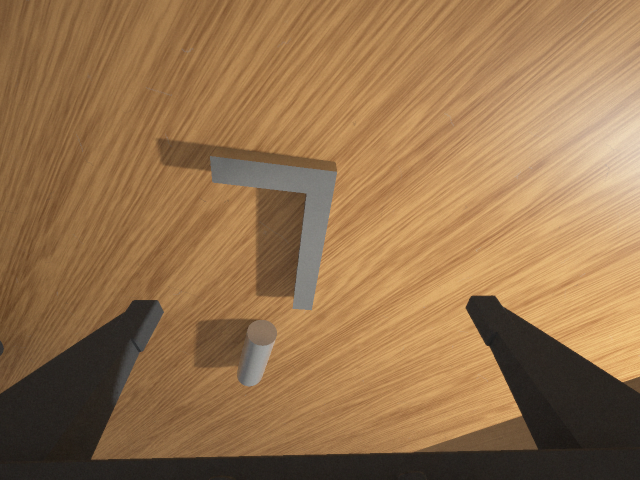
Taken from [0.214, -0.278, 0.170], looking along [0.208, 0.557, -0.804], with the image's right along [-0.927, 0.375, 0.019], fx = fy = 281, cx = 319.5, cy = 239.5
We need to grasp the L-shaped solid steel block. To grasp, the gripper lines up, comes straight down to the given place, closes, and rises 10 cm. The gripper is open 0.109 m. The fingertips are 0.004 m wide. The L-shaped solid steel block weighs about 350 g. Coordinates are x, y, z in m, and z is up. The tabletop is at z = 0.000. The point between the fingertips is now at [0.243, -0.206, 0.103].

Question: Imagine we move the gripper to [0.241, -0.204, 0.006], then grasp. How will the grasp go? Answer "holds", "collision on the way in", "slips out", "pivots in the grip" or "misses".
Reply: holds

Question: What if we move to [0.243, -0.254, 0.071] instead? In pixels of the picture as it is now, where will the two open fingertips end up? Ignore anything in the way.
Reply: [105, 150] and [416, 149]

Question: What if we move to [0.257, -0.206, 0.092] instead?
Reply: [146, 293] and [420, 289]

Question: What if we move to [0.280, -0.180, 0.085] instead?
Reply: [152, 331] and [377, 327]

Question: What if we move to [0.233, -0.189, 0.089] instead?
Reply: [224, 297] and [481, 294]

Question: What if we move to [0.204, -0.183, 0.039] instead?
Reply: [297, 222] and [492, 221]

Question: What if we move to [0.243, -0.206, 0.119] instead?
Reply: [138, 347] and [490, 341]

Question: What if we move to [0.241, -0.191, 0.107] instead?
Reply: [188, 339] and [481, 334]
